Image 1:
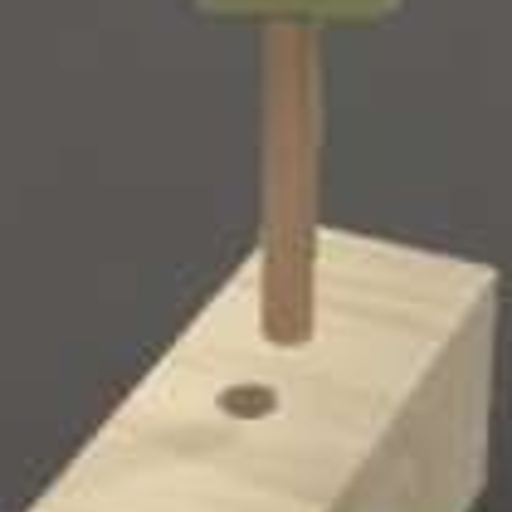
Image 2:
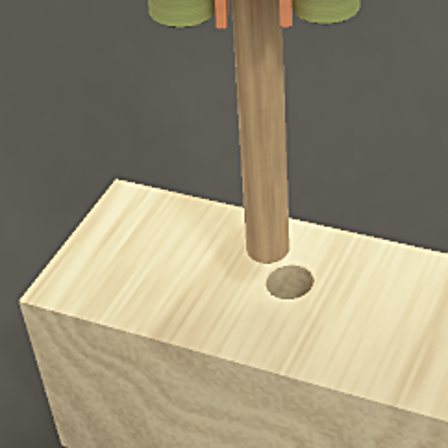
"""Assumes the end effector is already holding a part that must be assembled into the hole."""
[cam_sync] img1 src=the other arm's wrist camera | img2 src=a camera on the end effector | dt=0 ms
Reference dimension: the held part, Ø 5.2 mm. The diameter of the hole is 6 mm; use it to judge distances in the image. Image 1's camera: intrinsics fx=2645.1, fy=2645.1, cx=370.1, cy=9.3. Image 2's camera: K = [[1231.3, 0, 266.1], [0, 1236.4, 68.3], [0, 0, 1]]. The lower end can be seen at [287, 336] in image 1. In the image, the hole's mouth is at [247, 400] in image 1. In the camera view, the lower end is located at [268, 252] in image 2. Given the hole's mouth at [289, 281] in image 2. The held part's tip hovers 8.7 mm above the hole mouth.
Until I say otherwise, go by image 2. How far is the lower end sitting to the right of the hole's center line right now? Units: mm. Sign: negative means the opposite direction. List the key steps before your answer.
Lower end at [268, 252], hole at [289, 281]
Gap along the axis ≈ 8.7 mm
Pushed straight in, it lands at [275, 304]
Its miss has a component of 17.3 px left
Scale that way ≈ 8.03 px/mm
Offset = 17.3 / 8.03 = 2.2 mm
Answer: -2.2
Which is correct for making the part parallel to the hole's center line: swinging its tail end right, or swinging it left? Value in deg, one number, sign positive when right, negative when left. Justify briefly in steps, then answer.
Lower end at [268, 252]
30 mm back along its center line: [258, 41]
If it were straight, that would be at [240, 43]
The difference has a component of 18.2 px right
At about 9.49 px/mm, that's 18.2 / 9.49 = 1.9 mm
Its tail end leans asin(1.9 / 30) = 4° that way, so its lower end points left
Answer: -4
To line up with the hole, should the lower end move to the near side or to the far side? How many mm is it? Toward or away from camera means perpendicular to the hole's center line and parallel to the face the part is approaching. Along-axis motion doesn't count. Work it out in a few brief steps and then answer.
Image 2: lower end at [268, 252], hole at [289, 281]
Image 1: lower end at [287, 336], hole at [247, 400]
Let g be the gap along the axis, d the offset away from image 2's camera, and s the offset to the right in image 2
s ≈ -2.1 mm
In image 2 it looks 3.6 mm out along the axis: 0.71 g + 0.7 d + 0.01 s = 3.6
In image 1 it looks 3.8 mm across the axis (right is positive): -1.0 d - 0.08 s = 3.8
Solving: g = 8.7 mm, d = -3.6 mm
Answer: 3.6 mm to the far side
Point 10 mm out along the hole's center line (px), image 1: [247, 314]
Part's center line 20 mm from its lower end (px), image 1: [290, 150]
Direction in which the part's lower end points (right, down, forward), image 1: [-0.03, 0.92, 0.39]
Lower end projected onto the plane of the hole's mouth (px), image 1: [286, 411]
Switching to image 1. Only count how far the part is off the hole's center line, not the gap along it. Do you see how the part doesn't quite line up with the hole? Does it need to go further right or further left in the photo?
It needs to go further left.
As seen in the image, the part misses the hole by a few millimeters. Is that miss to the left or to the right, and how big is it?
To the right, 3.8 mm
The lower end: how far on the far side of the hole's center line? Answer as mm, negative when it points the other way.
-1.8
